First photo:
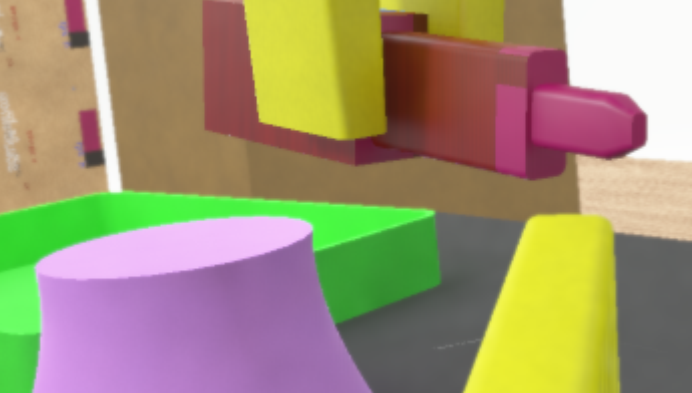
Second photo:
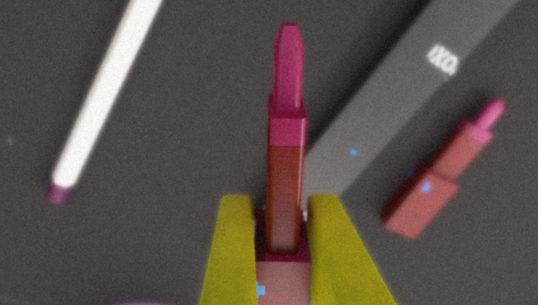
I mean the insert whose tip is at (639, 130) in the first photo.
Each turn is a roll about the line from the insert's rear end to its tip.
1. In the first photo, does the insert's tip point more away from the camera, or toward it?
Toward
